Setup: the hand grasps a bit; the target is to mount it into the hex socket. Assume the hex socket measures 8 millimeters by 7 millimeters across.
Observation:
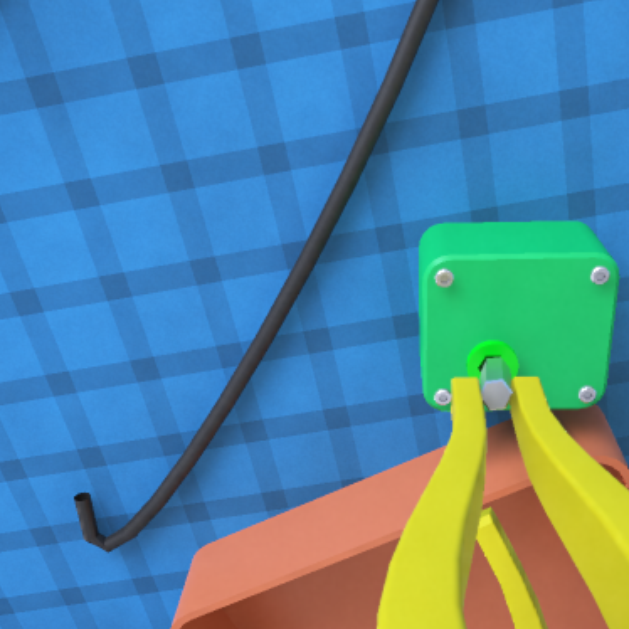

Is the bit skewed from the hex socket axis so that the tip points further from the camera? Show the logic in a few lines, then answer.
Tip at (495, 369)
30 mm back along its center line: (495, 389)
If it were straight, that would be at (510, 426)
The difference has a component of 36.0 px nearer to the camera
At about 3.86 px/mm, that's 36.0 / 3.86 = 9.3 mm
Its rear end leans asin(9.3 / 30) = 18° that way, so its tip points further from the camera
Answer: yes
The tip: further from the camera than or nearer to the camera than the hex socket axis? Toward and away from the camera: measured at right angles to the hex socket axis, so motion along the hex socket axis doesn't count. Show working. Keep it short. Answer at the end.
Tip at (495, 369), hex socket at (492, 367)
Gap along the axis ≈ 5.1 mm
Pushed straight in, it lands at (493, 361)
Its miss has a component of 5.7 px nearer to the camera
Scale that way ≈ 3.4 px/mm
Offset = 5.7 / 3.4 = 1.7 mm
Answer: nearer
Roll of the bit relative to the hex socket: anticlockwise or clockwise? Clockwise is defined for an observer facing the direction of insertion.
anticlockwise
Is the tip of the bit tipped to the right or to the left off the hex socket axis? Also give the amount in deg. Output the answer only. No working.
right, 2°
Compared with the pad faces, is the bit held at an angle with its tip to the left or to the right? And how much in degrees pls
right, 6°
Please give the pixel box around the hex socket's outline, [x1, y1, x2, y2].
[478, 355, 507, 379]
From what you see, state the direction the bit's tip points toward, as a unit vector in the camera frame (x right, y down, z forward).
[0.10, -0.22, 0.97]
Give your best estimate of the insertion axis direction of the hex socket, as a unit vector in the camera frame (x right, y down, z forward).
[-0.02, -0.50, 0.87]
